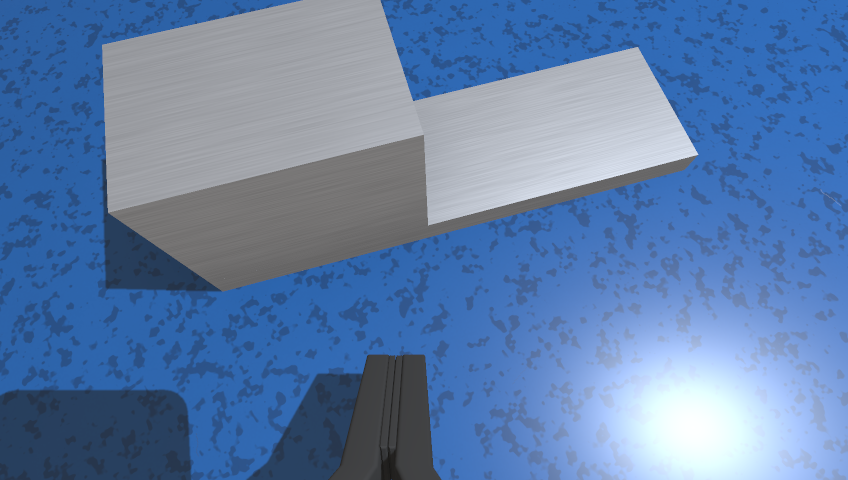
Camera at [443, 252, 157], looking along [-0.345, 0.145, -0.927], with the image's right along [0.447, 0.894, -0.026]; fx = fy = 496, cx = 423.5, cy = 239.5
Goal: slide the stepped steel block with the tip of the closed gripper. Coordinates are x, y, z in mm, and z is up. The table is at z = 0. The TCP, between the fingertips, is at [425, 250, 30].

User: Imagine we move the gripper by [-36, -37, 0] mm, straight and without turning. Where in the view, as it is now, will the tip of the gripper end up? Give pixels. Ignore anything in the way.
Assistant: [213, 312]

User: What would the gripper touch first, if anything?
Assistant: Nothing

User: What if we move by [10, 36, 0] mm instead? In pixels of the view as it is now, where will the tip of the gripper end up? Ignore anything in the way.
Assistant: [543, 342]

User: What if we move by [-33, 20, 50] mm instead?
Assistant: [399, 126]

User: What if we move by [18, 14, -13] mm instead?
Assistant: [477, 418]

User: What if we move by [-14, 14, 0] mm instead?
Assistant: [423, 298]

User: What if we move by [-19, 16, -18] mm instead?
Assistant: [421, 298]

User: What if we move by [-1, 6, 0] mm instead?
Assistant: [415, 358]
